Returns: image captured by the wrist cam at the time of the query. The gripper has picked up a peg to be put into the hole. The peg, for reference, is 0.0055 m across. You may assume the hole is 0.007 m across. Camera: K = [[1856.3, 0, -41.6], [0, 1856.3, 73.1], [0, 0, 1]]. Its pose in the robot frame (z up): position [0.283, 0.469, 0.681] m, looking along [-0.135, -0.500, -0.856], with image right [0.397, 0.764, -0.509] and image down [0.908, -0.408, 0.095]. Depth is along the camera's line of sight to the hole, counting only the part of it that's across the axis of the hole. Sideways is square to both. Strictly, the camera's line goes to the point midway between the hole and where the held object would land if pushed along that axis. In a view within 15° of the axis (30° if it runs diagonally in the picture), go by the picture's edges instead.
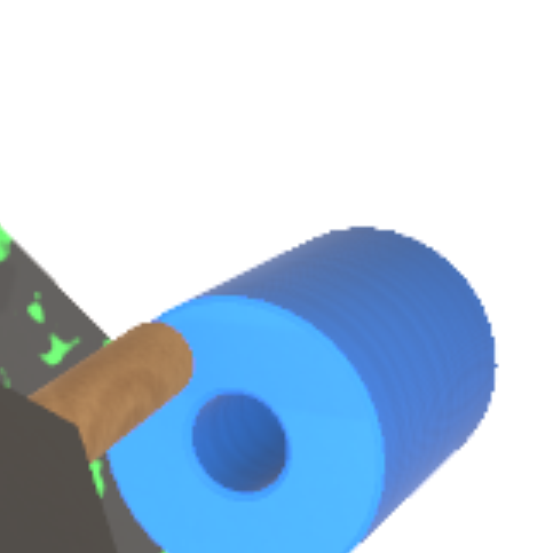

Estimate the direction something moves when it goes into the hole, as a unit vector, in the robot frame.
[0.00, 0.00, -1.00]
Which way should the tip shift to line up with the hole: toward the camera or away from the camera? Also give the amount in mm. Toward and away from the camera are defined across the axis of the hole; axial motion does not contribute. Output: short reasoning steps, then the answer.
Tip at (156, 359), hole at (236, 444)
Gap along the axis ≈ 1.4 mm
Pushed straight in, it lands at (165, 355)
Its miss has a component of 13.2 px away from the camera
Scale that way ≈ 12.81 px/mm
Offset = 13.2 / 12.81 = 1.0 mm
Answer: Toward, 1.0 mm
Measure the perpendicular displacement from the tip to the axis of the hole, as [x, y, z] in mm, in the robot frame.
[7.4, 2.2, 0.0]
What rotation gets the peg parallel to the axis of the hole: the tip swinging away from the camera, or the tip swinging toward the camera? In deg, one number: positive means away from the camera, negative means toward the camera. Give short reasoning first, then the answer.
Tip at (156, 359)
10 mm back along its center line: (97, 402)
If it were straight, that would be at (91, 394)
The difference has a component of 0.6 px toward the camera
At about 13.4 px/mm, that's 0.6 / 13.4 = 0.0 mm
Its rear end leans asin(0.0 / 10) = 0° that way
Answer: 0
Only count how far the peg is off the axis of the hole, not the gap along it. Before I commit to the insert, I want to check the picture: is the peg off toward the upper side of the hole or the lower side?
It's off toward the upper side in the picture.
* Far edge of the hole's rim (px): (198, 467)
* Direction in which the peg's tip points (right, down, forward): [0.47, -0.14, 0.87]
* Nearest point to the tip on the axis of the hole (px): (228, 450)
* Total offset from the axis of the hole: 7.7 mm
